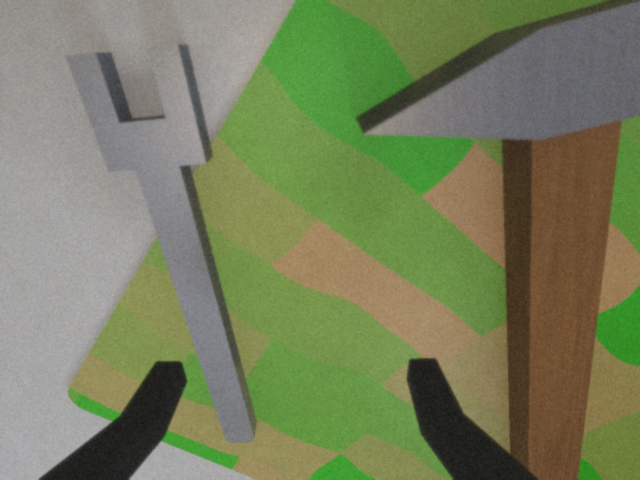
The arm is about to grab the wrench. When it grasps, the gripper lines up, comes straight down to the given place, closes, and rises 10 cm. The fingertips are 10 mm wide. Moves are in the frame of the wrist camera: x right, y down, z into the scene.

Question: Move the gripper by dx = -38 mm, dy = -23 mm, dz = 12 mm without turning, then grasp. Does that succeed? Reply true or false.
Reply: false

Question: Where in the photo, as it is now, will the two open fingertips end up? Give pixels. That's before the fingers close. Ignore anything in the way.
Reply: (91, 293) and (292, 290)
